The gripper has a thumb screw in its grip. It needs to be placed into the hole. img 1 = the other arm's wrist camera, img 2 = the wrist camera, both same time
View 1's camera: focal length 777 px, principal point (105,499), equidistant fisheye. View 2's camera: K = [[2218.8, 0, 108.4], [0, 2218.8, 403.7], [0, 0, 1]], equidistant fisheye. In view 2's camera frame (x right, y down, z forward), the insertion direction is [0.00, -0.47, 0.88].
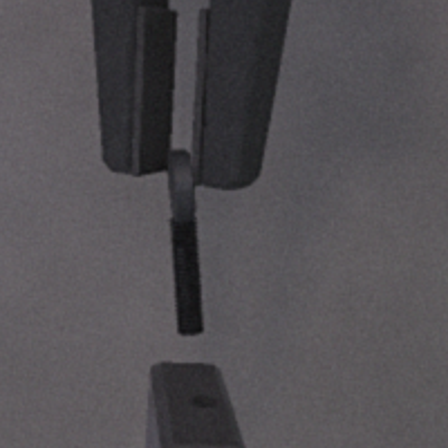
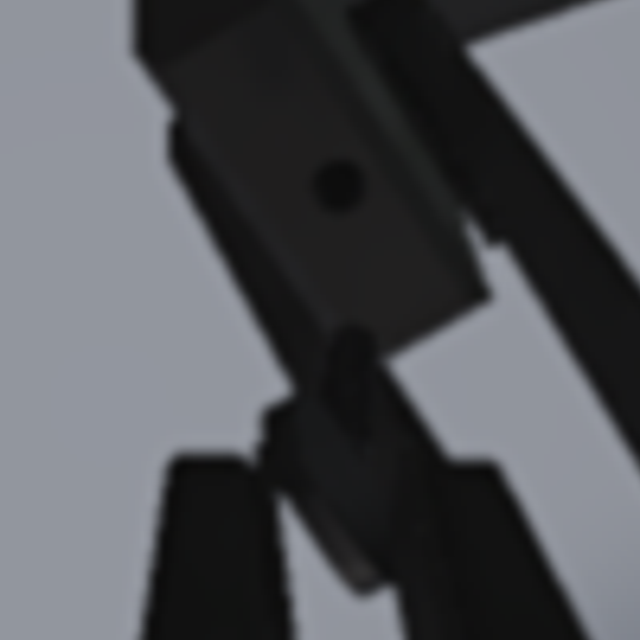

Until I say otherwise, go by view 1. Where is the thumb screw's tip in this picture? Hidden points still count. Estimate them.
(190,332)

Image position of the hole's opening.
(204,401)

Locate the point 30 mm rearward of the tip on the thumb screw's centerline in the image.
(179,164)

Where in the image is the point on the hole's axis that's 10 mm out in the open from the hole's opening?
(208,354)

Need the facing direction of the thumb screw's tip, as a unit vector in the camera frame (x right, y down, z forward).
[0.09, 0.87, 0.48]

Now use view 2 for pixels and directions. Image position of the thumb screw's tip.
(352,347)

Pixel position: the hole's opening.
(340,186)

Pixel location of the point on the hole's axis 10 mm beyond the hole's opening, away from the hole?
(350,229)

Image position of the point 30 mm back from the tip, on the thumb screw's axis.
(331,517)

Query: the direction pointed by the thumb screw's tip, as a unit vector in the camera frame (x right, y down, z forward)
[0.15, -0.46, 0.88]

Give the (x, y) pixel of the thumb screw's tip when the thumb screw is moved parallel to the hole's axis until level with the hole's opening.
(335,267)

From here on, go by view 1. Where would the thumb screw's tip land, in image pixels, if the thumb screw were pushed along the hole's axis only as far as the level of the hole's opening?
(183,417)

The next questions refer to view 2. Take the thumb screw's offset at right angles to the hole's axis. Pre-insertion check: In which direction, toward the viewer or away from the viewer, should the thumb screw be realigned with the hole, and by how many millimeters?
Toward the viewer, 8 mm

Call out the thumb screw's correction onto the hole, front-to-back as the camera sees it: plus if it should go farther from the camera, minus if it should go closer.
-8 mm

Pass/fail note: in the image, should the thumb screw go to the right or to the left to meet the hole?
To the right

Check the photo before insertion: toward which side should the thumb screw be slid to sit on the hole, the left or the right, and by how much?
The right, 2 mm

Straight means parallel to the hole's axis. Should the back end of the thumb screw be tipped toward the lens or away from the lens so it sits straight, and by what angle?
Away from the lens, 3°

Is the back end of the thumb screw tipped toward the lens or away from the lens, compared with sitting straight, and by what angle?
Toward the lens, 3°

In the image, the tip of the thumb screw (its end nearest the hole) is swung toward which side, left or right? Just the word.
right

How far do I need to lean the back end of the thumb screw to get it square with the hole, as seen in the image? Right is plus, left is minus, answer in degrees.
8°

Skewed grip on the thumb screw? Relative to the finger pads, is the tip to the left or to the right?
right
